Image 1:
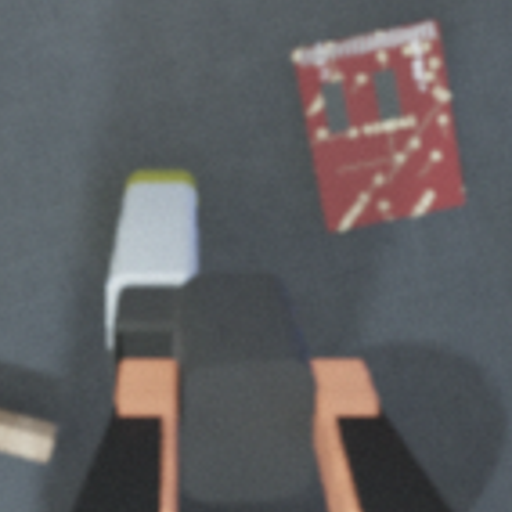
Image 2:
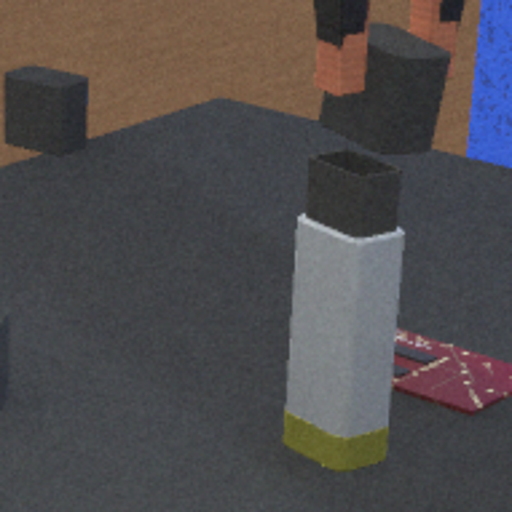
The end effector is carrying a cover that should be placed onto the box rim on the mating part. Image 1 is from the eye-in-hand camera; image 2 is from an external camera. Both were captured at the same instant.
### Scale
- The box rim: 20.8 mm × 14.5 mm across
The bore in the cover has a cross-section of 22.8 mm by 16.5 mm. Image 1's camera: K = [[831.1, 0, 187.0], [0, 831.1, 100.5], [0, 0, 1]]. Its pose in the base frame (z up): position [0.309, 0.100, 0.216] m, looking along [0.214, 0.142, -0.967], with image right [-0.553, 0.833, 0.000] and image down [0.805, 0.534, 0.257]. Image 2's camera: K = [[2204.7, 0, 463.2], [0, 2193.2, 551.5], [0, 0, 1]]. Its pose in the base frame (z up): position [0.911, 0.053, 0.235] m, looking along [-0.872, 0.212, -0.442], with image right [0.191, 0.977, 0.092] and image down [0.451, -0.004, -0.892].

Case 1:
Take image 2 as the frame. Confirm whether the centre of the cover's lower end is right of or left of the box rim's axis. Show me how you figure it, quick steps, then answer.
Leading end at [374, 135], box rim at [355, 162]
Gap along the axis ≈ 2.5 mm
Pushed straight on, it lands at [373, 145]
Its miss has a component of 17.0 px right
Scale that way ≈ 4.0 px/mm
Offset = 17.0 / 4.0 = 4.2 mm
=> right
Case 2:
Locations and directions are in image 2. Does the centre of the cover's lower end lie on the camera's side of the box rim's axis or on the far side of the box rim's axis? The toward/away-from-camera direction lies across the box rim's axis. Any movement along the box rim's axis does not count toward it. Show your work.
Image 2: leading end at [374, 135], box rim at [355, 162]
Image 1: leading end at [229, 335], box rim at [149, 373]
Let g be the gap along the axis, d the offset away from image 2's camera, and s the offset to the right in image 2
s ≈ 4.2 mm
In image 2 it looks 7.2 mm out along the axis: 0.96 g + 0.28 d = 7.2
In image 1 it looks -7.5 mm out along the axis: 0.55 g - 0.65 d + 0.53 s = -7.5
Solving: g = 2.5 mm, d = 17.1 mm
=> far side
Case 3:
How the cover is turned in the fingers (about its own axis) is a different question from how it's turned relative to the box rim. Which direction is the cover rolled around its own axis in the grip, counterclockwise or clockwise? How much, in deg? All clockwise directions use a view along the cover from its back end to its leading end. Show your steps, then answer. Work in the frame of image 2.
Across its leading end, its midline runs from [339, 117] to [410, 154]
Square in the fingers, that would run from [339, 117] to [410, 154]
So it's rolled about 0°
=> 0°
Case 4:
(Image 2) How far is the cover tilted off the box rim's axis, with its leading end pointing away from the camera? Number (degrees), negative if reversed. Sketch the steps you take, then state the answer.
If it were straight, the cover would be seen about 74° from end-on
It's seen about 74° from end-on
Its back end leans 74 - 74 = 0°
=> 0
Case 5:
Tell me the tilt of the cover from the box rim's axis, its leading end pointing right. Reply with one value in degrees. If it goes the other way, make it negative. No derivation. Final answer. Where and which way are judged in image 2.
-7
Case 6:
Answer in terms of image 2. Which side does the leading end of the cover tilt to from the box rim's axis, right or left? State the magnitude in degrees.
left, 7°
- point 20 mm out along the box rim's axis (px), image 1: [143, 442]
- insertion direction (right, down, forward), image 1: [0.00, -0.26, 0.97]
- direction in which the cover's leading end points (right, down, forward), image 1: [-0.08, -0.35, 0.93]
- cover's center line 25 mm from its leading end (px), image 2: [394, 40]
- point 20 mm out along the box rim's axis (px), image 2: [361, 83]
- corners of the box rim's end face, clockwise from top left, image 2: [305, 155], [349, 148], [405, 170], [361, 178]
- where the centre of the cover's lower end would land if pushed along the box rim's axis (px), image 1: [228, 328]
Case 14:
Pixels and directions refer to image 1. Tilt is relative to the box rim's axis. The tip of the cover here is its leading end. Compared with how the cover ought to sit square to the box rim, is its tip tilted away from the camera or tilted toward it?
Toward it
